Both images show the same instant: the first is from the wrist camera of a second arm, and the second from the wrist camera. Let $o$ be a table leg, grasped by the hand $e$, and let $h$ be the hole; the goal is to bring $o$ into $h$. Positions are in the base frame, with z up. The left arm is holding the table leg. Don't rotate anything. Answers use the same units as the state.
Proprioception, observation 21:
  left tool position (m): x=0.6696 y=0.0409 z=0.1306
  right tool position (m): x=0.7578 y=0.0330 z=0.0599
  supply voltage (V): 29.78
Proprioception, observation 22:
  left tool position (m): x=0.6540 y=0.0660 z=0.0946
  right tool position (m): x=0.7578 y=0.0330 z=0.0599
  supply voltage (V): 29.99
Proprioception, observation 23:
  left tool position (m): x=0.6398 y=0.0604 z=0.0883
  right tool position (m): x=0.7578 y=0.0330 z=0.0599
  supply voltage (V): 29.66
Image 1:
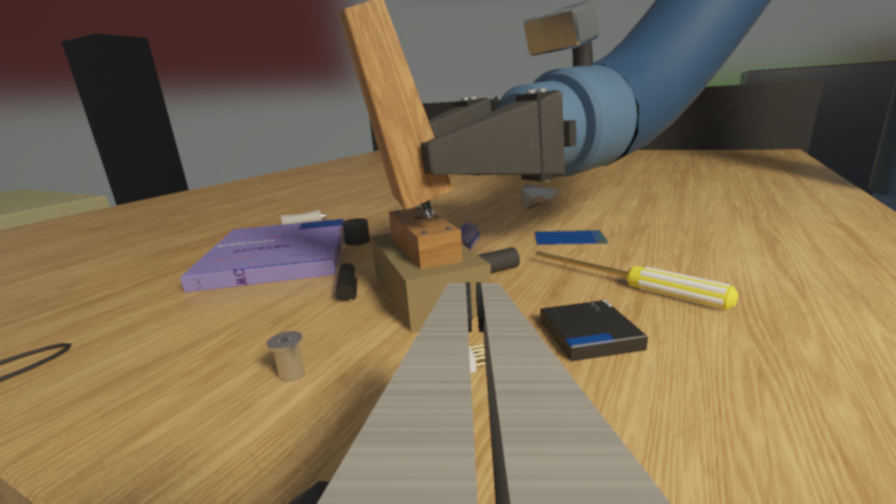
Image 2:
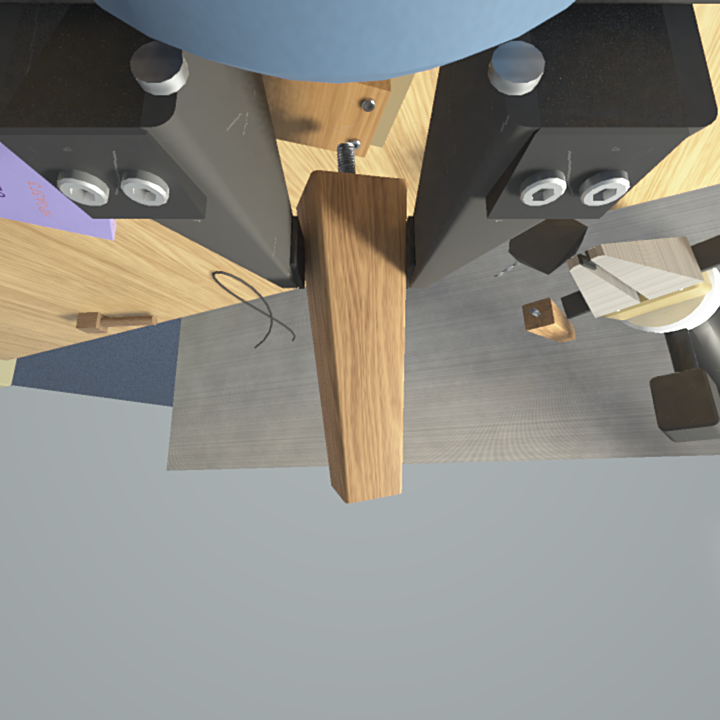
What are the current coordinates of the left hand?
x=0.6398 y=0.0604 z=0.0883
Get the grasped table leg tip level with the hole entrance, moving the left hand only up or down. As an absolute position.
x=0.6398 y=0.0604 z=0.0796
